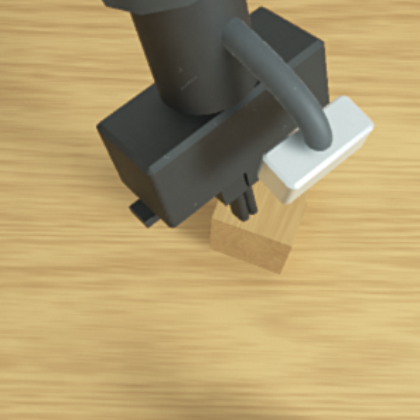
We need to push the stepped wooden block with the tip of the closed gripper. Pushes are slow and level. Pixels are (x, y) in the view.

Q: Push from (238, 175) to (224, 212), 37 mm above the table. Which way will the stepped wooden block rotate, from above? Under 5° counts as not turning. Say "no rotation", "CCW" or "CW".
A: CCW
